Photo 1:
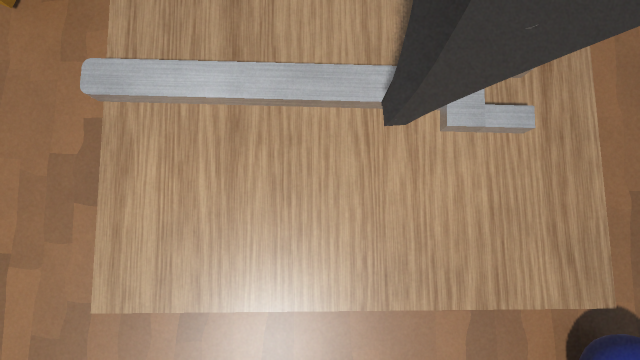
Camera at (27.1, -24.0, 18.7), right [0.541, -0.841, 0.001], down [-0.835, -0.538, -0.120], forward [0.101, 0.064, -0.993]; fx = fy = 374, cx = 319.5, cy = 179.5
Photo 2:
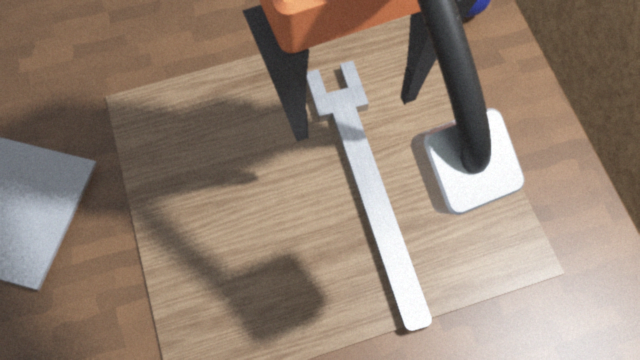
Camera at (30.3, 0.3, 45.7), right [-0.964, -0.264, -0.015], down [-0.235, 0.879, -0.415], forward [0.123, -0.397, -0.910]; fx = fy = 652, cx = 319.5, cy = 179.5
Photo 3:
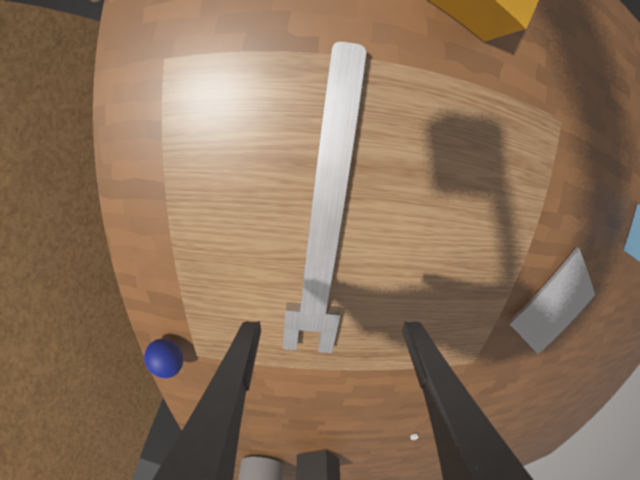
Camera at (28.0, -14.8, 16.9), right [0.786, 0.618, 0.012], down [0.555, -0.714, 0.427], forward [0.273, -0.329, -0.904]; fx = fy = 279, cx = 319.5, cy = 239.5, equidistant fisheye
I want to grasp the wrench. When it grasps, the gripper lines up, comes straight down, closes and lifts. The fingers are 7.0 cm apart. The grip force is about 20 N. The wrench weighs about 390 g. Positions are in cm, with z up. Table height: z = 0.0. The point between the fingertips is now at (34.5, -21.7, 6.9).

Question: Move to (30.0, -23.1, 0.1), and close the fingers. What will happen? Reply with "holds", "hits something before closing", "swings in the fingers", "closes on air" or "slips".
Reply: hits something before closing

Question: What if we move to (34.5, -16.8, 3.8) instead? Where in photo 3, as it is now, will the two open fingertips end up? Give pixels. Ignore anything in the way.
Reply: (323, 226) and (449, 230)

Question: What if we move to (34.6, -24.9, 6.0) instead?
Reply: (238, 347) and (359, 350)
